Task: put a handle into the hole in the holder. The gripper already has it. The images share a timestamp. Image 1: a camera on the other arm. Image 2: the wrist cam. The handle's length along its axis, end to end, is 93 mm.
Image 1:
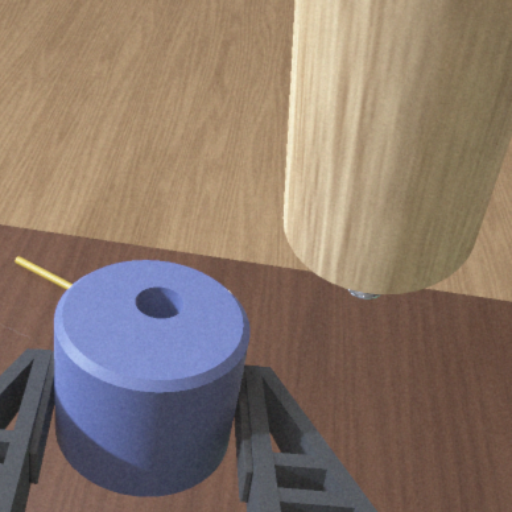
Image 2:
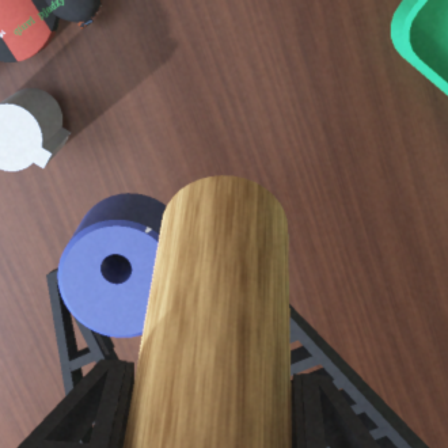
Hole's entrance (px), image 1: (159, 302)
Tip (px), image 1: (365, 284)
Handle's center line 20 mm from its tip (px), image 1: (383, 193)
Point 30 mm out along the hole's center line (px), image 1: (177, 121)
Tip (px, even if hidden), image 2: (227, 191)
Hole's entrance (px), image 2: (116, 269)
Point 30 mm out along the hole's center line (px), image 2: (95, 320)
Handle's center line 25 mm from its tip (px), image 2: (222, 260)
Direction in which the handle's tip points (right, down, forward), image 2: [0.11, -0.65, 0.76]
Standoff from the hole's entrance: 2.1 mm
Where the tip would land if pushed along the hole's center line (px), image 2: (227, 188)
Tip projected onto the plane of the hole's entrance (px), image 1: (362, 295)
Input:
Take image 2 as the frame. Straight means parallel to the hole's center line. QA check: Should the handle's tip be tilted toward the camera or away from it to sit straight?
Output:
The tip should be tilted 17° away from the camera.
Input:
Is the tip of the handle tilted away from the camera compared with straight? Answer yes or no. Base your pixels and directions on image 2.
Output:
no
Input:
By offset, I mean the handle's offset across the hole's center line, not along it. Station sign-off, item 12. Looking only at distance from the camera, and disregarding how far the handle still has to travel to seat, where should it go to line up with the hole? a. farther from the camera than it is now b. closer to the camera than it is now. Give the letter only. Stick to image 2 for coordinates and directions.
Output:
a
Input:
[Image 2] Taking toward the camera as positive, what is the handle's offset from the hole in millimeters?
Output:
24.5 mm
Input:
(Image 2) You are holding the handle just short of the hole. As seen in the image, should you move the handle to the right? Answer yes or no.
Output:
No
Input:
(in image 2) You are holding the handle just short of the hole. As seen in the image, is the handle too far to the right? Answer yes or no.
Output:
Yes
